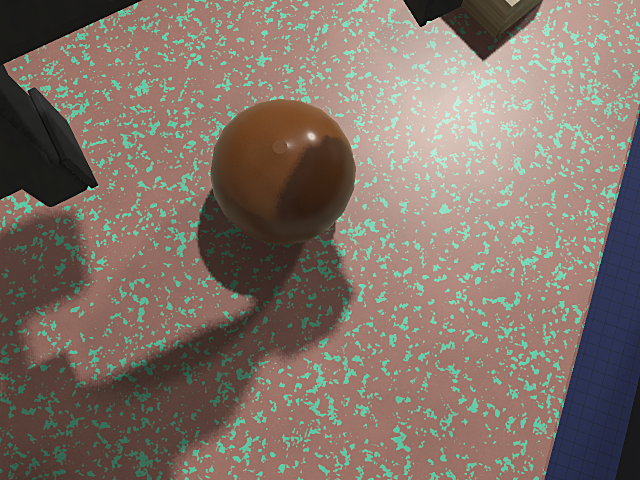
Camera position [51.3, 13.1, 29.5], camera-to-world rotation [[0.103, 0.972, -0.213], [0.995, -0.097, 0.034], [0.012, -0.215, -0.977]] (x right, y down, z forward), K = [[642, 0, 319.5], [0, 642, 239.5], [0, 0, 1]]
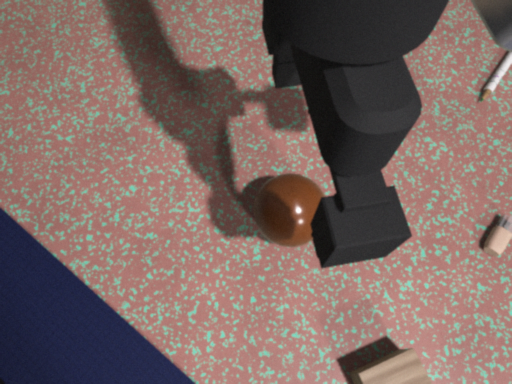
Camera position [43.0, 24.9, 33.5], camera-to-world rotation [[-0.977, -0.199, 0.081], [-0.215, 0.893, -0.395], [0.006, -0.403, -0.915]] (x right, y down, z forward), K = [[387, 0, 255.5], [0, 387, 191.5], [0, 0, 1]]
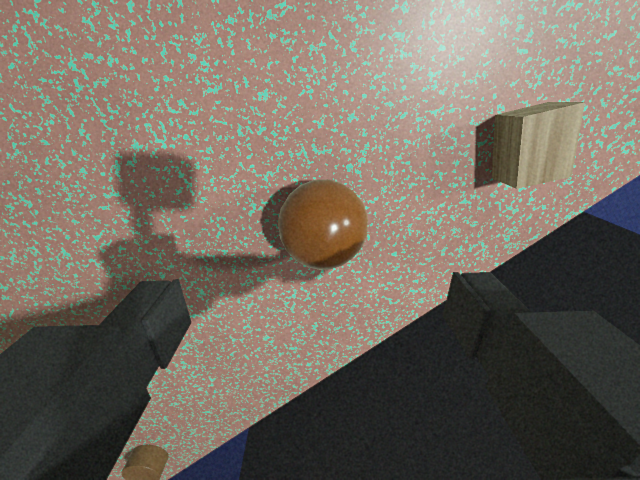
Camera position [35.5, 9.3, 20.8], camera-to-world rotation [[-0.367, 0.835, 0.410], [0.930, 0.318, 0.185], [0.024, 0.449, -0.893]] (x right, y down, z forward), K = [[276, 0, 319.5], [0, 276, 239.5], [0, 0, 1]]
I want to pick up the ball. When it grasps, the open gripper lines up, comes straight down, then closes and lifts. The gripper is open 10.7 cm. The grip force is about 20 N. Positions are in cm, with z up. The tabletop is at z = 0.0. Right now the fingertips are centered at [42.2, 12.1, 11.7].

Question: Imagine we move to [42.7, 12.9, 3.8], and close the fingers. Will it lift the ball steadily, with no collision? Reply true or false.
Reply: true

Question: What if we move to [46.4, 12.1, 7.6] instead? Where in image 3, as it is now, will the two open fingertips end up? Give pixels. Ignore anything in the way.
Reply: [202, 309] and [379, 304]

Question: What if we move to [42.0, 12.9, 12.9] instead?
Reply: [197, 325] and [482, 317]
